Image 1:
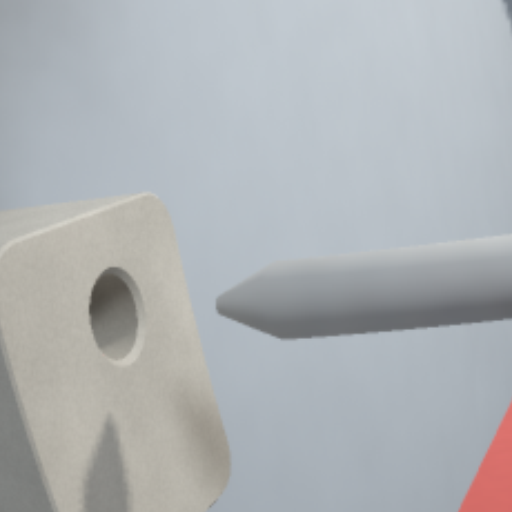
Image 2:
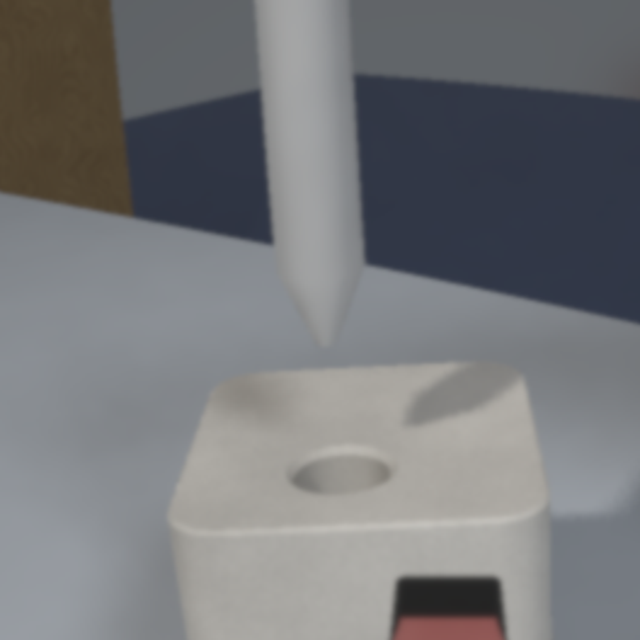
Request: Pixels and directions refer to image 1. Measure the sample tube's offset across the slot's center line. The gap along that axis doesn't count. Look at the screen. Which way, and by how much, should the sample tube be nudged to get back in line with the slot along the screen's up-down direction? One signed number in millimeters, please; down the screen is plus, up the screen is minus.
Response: +0.8 mm
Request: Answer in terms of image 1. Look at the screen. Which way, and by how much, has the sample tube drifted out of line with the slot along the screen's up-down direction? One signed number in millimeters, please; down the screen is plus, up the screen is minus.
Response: -0.8 mm
